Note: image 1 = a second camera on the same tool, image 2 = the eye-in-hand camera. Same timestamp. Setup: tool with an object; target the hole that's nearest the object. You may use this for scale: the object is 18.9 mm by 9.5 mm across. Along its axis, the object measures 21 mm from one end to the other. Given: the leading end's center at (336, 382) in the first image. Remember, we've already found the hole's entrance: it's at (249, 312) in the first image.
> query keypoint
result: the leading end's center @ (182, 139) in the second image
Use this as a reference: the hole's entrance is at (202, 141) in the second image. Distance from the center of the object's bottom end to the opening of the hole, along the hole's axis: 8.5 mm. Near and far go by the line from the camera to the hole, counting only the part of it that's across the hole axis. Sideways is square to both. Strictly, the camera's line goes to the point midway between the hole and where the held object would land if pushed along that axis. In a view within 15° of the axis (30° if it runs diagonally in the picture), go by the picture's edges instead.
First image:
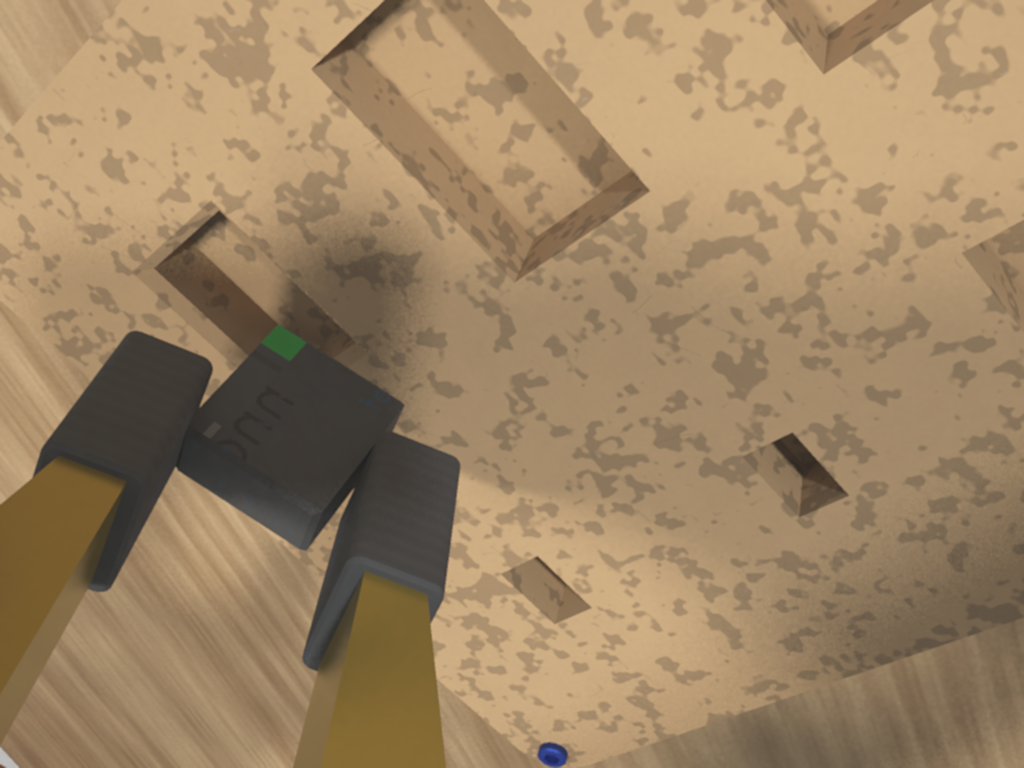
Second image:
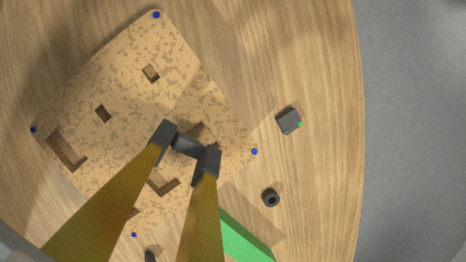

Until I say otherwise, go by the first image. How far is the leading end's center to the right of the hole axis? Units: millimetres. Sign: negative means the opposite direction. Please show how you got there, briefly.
Leading end at (336, 382), hole at (249, 312)
Gap along the axis ≈ 8.5 mm
Pushed straight in, it lands at (358, 344)
Its miss has a component of 109.0 px to the right
Scale that way ≈ 7.56 px/mm
Offset = 109.0 / 7.56 = 14.4 mm
Answer: 14.4
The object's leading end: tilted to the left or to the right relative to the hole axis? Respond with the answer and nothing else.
right
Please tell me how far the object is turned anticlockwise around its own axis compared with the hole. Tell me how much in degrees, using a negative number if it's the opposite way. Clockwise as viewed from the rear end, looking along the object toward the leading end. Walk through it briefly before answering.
Across its leading end, its midline runs from (279, 346) to (393, 419)
Matched to the hole, that would run from (289, 333) to (381, 431)
So it's rolled about 24° anticlockwise
Answer: 24
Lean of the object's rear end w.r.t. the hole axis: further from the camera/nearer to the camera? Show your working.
If it were straight, the object would be seen about 44° from end-on
It's seen about 54° from end-on
Its rear end leans 54 - 44 = 10° further from the camera, so its leading end points nearer to the camera
Answer: further
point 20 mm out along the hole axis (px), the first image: (182, 403)
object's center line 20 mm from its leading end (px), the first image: (247, 488)
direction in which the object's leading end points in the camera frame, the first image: [0.43, -0.62, 0.66]
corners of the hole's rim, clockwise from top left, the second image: (183, 134), (201, 121), (221, 147), (204, 159)
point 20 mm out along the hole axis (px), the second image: (205, 151)
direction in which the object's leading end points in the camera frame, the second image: [-0.41, -0.23, 0.88]
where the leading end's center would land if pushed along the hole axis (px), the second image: (182, 135)
